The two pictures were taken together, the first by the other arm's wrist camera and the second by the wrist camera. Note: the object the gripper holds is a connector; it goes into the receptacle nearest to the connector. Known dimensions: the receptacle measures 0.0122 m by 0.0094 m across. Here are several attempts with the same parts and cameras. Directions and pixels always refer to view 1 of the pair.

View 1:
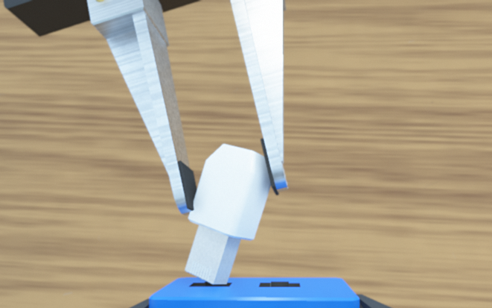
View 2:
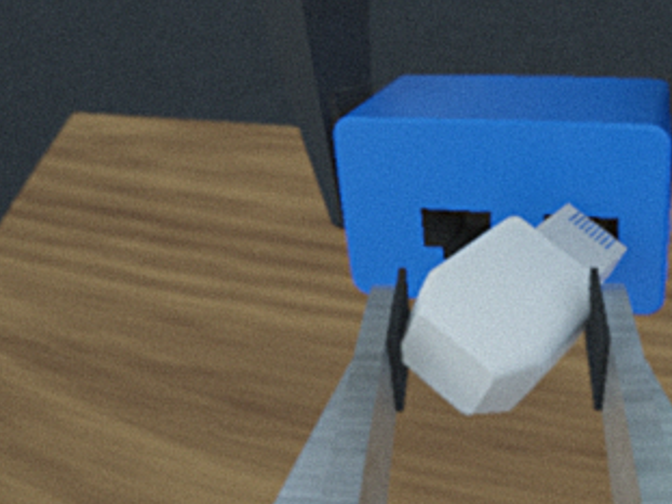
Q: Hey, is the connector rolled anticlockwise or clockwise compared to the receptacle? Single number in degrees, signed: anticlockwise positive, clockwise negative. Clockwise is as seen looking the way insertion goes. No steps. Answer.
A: -29
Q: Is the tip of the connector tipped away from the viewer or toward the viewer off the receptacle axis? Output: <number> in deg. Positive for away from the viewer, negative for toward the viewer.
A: 4
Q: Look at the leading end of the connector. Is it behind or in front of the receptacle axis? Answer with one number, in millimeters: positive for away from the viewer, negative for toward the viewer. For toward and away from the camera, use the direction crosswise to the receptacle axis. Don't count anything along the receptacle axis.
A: -0.2
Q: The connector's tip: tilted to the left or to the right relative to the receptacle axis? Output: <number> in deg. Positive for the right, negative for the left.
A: -18
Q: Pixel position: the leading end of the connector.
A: [205, 277]
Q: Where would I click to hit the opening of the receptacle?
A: [210, 284]

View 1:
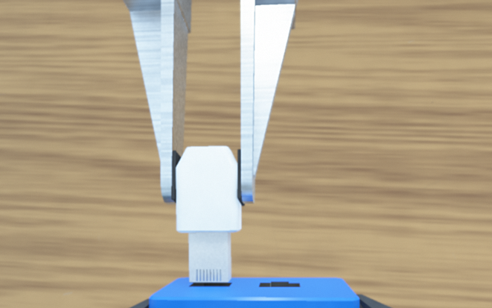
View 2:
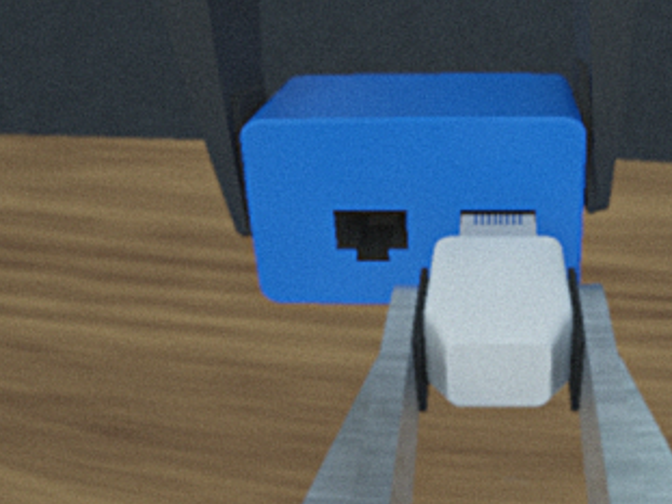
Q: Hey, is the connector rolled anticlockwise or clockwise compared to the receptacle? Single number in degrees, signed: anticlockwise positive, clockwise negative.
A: 0
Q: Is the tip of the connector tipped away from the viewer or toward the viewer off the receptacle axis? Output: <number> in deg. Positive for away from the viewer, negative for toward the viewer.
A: 0
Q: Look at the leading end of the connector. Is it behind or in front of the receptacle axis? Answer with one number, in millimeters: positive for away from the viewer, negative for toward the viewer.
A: 0.0
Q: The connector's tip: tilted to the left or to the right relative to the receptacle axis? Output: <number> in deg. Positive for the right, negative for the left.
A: 0
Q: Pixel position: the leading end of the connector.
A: [210, 280]
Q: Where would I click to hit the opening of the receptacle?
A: [210, 284]
